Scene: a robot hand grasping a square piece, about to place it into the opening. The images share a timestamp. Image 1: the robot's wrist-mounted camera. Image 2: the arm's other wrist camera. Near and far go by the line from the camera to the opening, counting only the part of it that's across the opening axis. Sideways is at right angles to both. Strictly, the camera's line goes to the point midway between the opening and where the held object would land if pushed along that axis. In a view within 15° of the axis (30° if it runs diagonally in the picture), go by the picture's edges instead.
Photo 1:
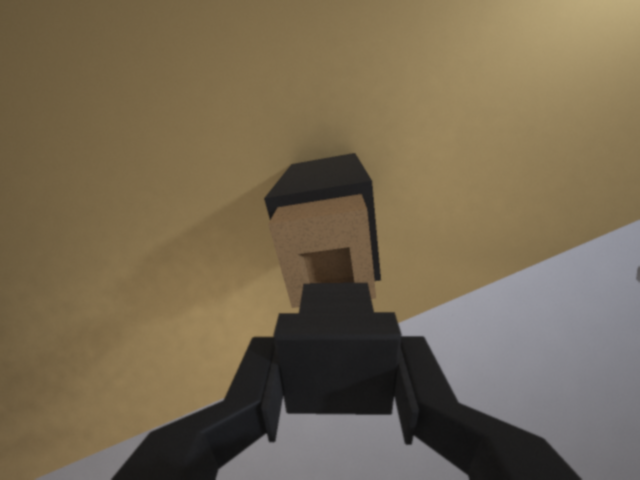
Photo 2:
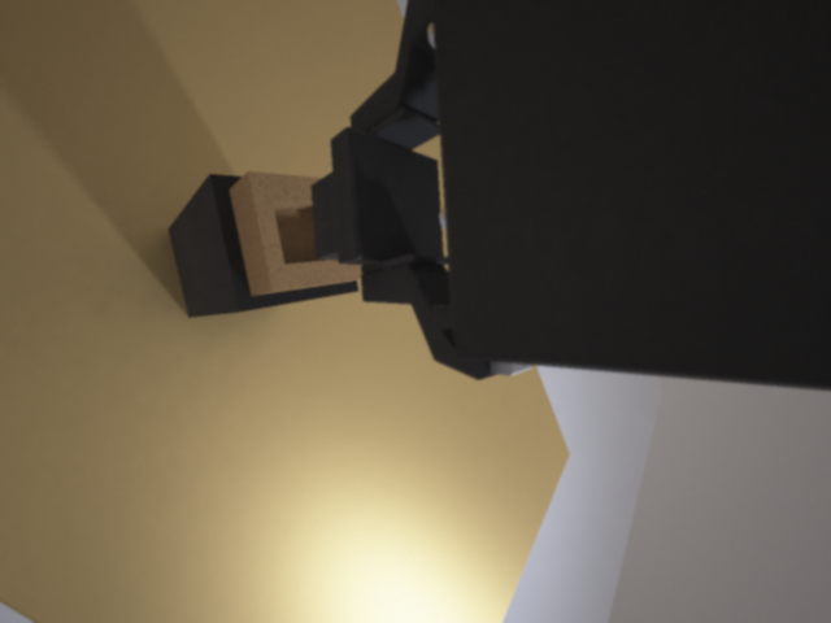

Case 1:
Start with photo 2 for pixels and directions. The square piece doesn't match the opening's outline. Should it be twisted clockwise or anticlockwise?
anticlockwise
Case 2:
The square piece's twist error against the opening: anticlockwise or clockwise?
The twist error is clockwise.
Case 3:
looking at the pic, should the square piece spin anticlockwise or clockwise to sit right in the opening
anticlockwise
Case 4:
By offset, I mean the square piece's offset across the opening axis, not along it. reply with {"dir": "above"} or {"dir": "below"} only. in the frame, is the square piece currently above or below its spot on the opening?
{"dir": "below"}
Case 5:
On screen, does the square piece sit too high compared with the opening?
No
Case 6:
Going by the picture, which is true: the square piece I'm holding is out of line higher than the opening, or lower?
lower
